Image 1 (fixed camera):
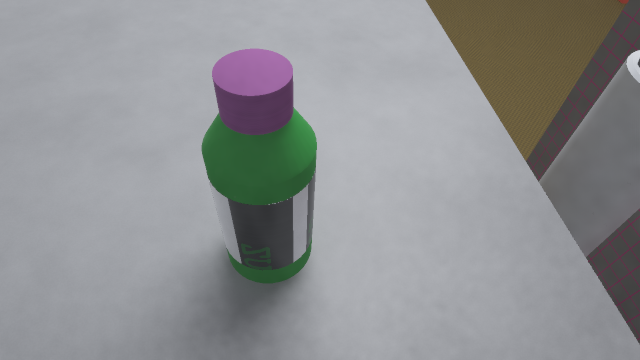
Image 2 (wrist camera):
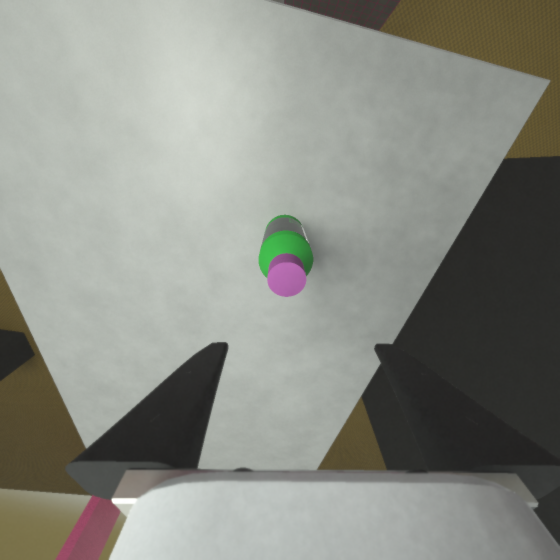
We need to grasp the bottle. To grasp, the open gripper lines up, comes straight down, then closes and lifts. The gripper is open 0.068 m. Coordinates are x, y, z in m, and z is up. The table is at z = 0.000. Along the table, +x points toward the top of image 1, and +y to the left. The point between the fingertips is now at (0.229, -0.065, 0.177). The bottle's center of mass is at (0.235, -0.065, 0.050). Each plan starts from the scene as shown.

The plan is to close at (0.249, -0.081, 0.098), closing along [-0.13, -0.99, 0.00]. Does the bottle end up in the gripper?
No.

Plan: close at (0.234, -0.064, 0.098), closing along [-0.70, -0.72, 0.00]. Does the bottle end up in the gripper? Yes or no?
Yes

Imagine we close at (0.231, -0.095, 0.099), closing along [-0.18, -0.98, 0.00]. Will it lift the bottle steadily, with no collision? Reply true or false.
false

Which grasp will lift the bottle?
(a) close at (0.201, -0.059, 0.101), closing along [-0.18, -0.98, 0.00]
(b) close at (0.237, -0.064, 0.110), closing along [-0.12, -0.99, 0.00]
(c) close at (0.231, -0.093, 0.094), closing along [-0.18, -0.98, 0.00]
(b)

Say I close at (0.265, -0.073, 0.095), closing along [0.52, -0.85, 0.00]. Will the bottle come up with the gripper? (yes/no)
no

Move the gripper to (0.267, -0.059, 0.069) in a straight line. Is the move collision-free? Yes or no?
No

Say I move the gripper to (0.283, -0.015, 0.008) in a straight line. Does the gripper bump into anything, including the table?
Yes.
